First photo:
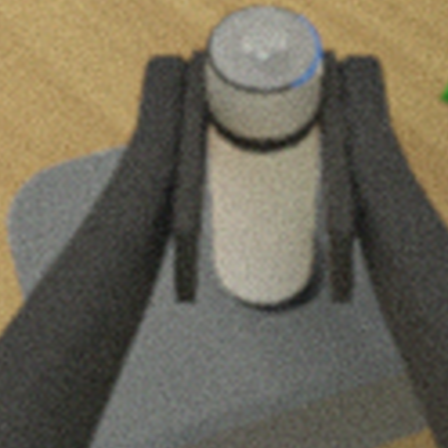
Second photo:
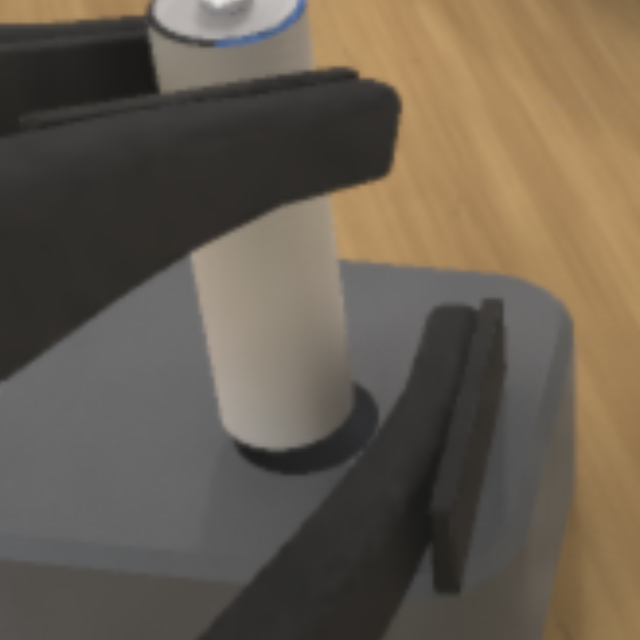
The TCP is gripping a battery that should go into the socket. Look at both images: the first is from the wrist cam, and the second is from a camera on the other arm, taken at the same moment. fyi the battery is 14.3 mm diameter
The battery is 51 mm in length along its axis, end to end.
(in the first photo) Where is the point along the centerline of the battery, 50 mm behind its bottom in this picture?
[263, 46]

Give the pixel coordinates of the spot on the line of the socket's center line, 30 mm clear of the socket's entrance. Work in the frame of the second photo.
[273, 202]

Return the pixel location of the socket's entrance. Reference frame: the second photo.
[305, 422]

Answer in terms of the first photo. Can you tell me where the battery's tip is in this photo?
[263, 261]

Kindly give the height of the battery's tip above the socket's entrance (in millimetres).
2.3 mm

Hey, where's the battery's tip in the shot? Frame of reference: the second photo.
[288, 405]

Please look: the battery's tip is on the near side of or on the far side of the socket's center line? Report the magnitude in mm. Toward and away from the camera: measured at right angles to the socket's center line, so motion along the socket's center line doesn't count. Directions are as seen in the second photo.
far side, 0.8 mm

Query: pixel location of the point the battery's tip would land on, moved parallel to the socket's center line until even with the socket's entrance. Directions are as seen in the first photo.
[263, 268]

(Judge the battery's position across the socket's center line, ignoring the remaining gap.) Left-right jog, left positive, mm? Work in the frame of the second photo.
-1.6 mm

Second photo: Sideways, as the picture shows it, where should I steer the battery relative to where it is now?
Further right

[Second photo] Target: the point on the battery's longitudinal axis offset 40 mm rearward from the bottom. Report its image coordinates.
[240, 95]

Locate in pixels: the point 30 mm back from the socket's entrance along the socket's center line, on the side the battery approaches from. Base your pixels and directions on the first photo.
[276, 149]

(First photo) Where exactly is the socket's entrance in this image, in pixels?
[275, 266]

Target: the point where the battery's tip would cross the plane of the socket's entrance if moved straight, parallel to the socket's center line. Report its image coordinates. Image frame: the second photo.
[290, 420]
